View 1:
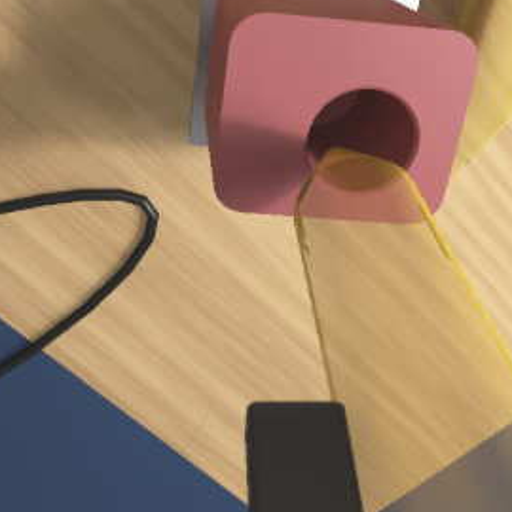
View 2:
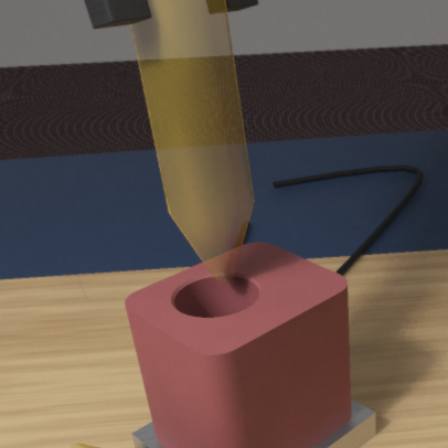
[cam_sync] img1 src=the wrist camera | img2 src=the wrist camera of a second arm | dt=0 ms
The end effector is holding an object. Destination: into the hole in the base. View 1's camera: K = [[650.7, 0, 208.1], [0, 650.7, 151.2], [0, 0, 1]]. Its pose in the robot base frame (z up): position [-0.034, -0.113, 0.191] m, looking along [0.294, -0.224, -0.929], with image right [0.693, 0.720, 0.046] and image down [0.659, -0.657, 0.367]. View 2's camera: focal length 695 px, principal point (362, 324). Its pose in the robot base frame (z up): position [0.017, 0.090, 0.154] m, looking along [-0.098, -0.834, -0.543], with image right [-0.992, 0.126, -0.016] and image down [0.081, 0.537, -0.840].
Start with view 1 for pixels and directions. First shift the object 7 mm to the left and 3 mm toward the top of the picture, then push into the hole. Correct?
Not yet. That move goes the wrong way. Swing the object's tail end 3° to the right and 6° toward the top of the picture, pivoting on its tip. Move the object 7 mm to the right and 3 mm toward the top of the picture. Then guide it straight in.
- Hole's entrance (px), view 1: (361, 143)
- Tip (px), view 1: (336, 159)
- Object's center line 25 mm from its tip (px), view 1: (355, 211)
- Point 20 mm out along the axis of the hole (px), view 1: (384, 173)
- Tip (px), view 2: (223, 275)
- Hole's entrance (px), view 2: (216, 293)
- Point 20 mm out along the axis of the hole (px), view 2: (208, 240)
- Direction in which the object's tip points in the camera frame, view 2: [0.07, 0.89, 0.46]
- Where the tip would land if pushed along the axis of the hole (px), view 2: (224, 282)
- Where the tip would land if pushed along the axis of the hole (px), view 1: (334, 155)
